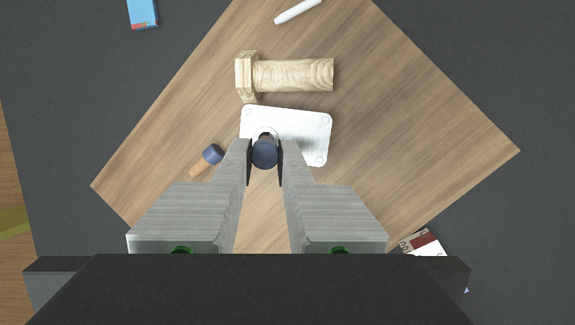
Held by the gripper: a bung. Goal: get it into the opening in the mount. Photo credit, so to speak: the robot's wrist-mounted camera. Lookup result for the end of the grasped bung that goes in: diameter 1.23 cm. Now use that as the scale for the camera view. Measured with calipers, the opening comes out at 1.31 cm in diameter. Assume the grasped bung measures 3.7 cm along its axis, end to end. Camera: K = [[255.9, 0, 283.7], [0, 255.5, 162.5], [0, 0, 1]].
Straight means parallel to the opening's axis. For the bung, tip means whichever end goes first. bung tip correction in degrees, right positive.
13.2
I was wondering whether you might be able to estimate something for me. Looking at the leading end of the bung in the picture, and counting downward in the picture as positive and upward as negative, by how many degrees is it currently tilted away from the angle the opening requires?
-8.7°
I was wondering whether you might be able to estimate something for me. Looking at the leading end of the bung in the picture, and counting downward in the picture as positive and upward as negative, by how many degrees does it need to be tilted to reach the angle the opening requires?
+8.7°
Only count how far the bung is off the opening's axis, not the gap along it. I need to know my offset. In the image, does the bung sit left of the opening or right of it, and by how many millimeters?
Right of it, 2 mm
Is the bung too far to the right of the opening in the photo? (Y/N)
Y
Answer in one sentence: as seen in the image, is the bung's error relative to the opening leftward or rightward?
Its error is rightward.
